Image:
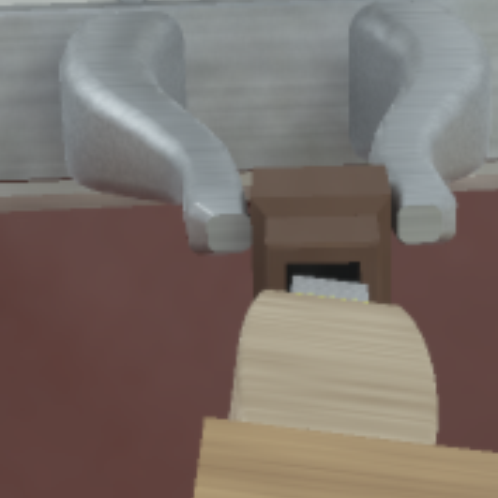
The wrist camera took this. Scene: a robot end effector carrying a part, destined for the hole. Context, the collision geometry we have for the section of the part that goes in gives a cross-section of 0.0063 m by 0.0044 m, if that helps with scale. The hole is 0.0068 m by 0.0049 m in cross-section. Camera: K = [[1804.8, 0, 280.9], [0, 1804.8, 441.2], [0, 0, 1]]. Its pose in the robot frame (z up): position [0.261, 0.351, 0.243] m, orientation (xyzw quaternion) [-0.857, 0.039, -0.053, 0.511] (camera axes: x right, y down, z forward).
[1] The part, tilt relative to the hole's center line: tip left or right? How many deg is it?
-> 0 degrees

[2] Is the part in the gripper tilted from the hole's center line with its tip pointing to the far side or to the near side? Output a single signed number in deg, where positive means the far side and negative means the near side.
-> +1

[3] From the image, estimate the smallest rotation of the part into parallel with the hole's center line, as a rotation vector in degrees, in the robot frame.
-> [1, 0, 0]

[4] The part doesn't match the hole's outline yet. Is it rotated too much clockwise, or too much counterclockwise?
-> It's rotated too much clockwise.

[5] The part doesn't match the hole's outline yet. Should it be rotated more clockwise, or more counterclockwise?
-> It should be rotated more counterclockwise.

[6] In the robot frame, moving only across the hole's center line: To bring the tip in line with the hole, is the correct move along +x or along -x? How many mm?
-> 0 mm

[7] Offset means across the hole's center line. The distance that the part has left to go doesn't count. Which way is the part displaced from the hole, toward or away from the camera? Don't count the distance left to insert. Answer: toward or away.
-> toward

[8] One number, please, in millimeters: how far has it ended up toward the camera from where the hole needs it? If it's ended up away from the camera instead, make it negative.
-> +2 mm

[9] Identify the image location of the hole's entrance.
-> [323, 288]

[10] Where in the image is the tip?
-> [326, 303]

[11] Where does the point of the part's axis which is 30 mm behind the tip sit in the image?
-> [331, 434]

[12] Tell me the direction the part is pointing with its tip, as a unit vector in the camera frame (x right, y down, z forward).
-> [0.01, -0.38, 0.93]

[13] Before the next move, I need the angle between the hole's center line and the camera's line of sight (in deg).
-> 18 degrees

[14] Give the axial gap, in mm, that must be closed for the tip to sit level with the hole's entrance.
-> 9 mm

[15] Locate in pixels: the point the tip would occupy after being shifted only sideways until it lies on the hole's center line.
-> [325, 322]

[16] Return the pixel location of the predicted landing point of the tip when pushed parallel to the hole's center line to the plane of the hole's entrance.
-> [324, 270]
